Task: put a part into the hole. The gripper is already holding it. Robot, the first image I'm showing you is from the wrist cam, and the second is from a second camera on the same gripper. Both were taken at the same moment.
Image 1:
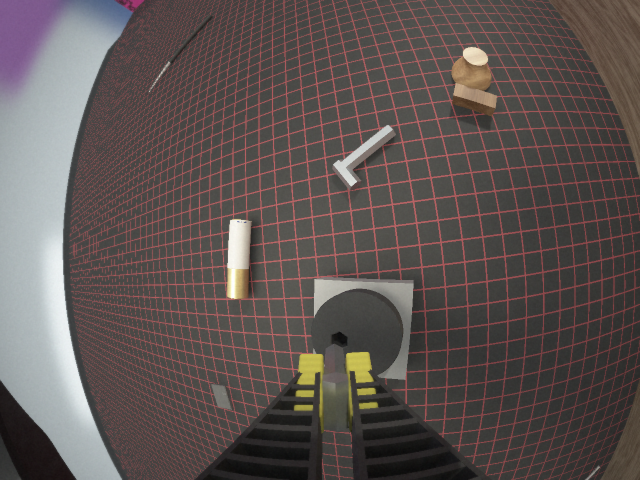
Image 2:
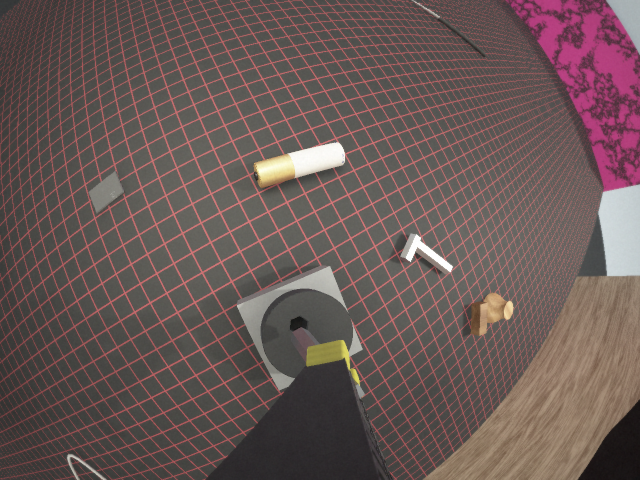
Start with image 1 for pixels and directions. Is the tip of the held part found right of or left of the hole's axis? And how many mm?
Right, 0.9 mm
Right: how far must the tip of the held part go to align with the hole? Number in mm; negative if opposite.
-0.9
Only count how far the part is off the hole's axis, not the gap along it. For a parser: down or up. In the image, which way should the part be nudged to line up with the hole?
up
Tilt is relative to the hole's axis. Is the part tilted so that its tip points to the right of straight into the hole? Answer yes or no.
no
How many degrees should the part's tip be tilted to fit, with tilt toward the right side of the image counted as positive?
18°
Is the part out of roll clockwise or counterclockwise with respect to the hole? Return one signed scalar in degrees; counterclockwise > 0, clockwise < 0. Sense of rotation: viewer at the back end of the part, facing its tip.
+4
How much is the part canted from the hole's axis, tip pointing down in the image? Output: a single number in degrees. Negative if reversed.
+3
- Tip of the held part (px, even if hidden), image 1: (334, 352)
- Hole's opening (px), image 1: (339, 340)
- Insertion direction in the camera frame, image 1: [0.34, 0.05, 0.94]
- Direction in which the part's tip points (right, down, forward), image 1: [0.03, 0.11, 0.99]
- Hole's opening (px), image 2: (298, 325)
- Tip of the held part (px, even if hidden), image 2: (299, 335)
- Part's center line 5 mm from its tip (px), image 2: (304, 341)
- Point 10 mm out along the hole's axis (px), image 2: (303, 331)
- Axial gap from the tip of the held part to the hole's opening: 9.6 mm
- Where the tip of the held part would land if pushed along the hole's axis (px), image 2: (295, 329)
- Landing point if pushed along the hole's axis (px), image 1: (340, 345)
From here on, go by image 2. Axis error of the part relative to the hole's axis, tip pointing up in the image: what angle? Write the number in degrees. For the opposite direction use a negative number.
+15
